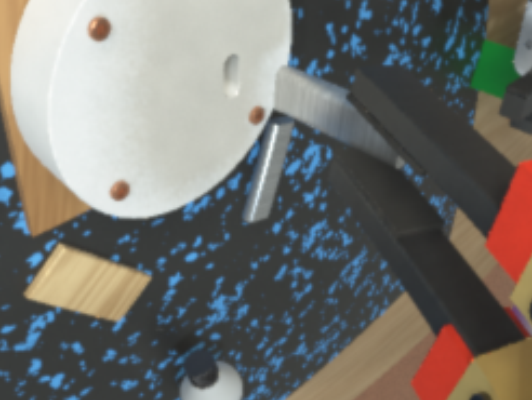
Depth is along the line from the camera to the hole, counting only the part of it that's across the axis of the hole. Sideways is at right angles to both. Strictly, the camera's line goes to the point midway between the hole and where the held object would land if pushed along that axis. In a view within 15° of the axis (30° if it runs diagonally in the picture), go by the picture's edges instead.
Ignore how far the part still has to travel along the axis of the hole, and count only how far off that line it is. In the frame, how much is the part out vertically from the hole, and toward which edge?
3.2 mm, toward the top edge

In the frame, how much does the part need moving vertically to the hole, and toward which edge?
3.2 mm, toward the bottom edge

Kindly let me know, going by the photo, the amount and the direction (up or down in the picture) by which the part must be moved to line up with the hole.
Down, 3.2 mm

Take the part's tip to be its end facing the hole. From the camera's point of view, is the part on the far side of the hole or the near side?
The far side

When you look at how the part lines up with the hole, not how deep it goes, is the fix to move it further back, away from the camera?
No

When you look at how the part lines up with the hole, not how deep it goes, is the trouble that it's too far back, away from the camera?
Yes

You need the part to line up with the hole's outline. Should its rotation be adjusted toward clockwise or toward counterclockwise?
It should be adjusted toward counterclockwise.
